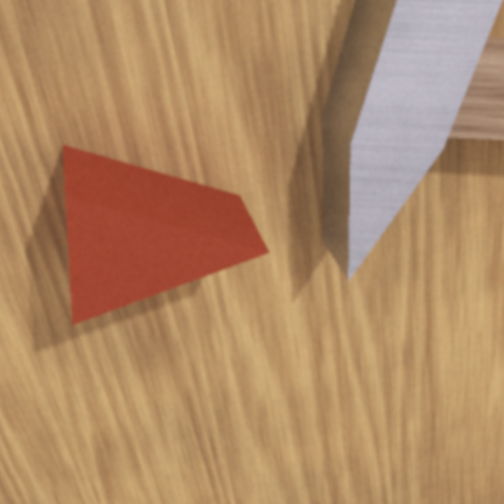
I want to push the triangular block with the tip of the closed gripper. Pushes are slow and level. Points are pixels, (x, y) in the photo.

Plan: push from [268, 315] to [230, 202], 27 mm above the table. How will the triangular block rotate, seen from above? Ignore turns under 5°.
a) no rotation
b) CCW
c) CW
b

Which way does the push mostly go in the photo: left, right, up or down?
up
